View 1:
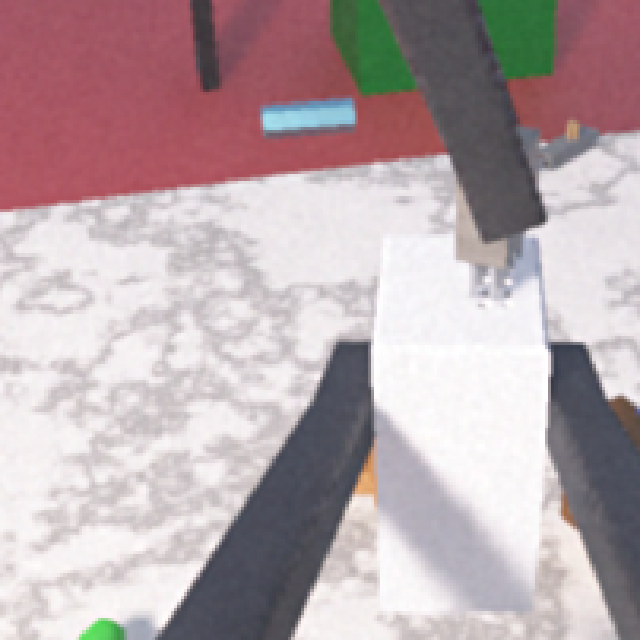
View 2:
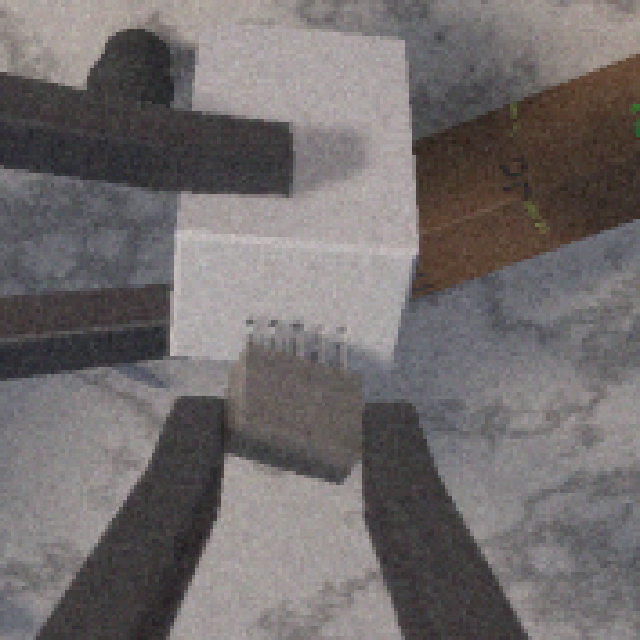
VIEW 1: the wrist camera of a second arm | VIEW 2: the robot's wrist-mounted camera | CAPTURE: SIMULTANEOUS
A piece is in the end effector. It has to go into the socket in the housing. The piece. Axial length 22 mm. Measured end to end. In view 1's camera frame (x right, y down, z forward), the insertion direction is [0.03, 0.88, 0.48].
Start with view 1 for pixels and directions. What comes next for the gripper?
Twist the piece 17° anticlockwise, as seen from its rear end. Then guide it straight in.
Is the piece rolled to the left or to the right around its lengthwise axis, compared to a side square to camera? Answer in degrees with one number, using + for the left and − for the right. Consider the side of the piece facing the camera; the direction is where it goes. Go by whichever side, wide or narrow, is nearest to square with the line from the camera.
15
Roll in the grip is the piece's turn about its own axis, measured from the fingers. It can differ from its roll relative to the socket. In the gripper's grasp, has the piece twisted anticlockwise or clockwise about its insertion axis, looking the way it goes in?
Clockwise
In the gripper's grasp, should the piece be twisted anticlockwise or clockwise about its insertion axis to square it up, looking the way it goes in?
Anticlockwise
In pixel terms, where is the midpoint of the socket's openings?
[495, 282]
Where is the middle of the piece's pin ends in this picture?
[495, 275]
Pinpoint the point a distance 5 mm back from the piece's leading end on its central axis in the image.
[496, 248]
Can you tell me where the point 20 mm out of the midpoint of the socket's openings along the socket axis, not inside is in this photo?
[498, 169]
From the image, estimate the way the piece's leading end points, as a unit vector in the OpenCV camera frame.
[0.02, 0.88, 0.48]
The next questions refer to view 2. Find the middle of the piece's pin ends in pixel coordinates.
[296, 340]
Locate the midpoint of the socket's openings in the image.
[296, 335]
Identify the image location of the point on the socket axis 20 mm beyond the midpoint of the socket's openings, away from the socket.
[293, 434]
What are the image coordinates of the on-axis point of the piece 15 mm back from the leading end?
[294, 415]
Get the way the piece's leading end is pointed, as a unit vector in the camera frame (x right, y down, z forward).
[0.06, -0.70, 0.71]
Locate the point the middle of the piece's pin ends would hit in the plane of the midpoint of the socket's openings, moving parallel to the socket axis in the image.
[296, 334]
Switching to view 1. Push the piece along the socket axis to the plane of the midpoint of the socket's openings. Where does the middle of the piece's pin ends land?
[495, 282]
